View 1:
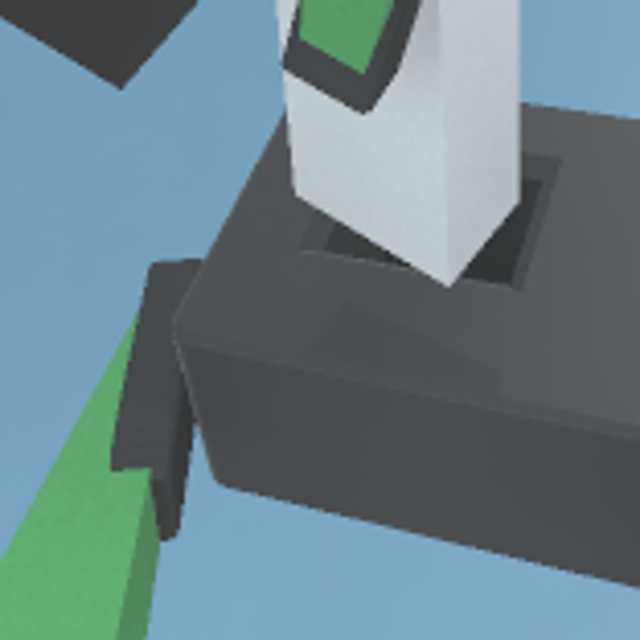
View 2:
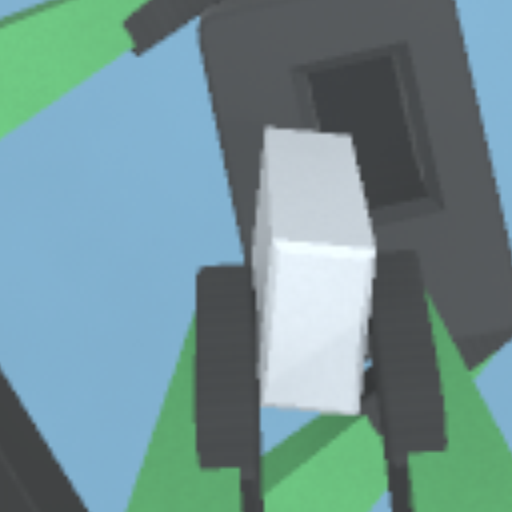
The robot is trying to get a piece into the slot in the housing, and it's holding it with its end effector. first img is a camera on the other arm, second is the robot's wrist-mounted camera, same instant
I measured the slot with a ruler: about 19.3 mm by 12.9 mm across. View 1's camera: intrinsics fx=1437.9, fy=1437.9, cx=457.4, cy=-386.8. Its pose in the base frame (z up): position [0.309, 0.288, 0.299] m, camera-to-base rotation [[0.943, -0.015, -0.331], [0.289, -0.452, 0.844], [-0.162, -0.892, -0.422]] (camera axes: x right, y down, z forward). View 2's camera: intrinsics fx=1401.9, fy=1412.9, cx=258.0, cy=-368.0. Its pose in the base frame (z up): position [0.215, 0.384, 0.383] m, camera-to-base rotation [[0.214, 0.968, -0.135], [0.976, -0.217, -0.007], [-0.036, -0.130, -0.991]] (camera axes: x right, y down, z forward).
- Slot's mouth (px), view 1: (432, 203)
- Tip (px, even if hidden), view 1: (406, 204)
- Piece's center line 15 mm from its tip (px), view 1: (400, 80)
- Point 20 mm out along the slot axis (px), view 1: (408, 49)
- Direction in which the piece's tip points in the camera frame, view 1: [0.02, 0.89, 0.45]
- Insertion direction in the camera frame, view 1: [0.10, 0.90, 0.42]
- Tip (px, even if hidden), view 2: (300, 196)
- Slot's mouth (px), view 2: (367, 138)
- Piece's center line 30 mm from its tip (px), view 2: (313, 312)
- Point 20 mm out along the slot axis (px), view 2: (378, 185)
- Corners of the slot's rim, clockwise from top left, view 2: (304, 77), (398, 56), (430, 200), (336, 222)
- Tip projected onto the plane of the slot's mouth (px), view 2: (298, 170)
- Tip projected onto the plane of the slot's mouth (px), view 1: (420, 289)

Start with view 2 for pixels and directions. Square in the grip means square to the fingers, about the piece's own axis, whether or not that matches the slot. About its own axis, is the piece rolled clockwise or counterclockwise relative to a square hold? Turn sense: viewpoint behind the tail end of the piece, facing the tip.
Clockwise

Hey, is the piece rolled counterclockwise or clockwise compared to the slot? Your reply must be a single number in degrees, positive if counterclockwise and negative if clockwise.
-18

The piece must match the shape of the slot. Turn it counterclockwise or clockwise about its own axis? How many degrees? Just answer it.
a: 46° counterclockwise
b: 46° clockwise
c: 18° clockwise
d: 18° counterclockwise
d

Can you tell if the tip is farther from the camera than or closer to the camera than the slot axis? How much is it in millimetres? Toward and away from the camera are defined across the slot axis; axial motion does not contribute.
Farther, 2.6 mm

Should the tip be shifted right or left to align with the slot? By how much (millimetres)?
Right, 9.8 mm

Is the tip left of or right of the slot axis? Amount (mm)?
Left, 9.8 mm

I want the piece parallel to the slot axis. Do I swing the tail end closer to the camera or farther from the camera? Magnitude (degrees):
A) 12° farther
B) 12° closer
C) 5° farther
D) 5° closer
D
